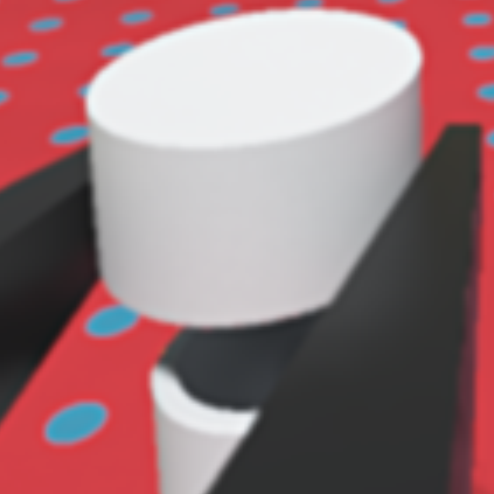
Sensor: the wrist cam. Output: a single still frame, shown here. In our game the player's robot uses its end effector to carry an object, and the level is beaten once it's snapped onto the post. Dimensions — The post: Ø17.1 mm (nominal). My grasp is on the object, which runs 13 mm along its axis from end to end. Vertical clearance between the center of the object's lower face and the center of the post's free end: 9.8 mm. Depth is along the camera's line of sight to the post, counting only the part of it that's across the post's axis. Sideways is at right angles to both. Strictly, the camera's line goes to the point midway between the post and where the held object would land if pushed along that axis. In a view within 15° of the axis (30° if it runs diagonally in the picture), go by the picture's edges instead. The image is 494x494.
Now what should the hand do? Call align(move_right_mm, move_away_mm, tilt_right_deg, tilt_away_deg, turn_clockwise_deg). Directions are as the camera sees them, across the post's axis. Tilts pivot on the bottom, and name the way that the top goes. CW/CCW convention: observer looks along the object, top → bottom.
align(-0.2, 0.0, 0, 0, 0)

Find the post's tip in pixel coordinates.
(273,346)

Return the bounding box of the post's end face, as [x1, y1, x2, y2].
[152, 278, 386, 428]

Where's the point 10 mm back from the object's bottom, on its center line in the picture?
(263,105)

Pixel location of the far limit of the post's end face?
(269,281)

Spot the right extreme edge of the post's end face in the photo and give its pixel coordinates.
(385,321)

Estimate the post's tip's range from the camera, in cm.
10.1 cm

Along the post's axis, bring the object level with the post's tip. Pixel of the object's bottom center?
(276,345)

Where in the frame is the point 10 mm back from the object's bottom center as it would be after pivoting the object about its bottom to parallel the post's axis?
(263,105)

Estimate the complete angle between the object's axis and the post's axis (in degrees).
0.2 deg
